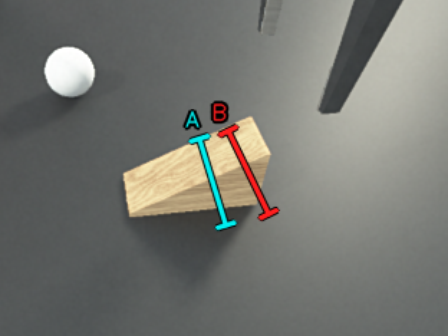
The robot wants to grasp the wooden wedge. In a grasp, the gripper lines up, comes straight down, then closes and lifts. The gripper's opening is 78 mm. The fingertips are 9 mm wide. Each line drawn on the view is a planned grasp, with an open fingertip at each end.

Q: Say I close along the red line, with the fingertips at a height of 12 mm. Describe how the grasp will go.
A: It's held firmly, and lifts cleanly.
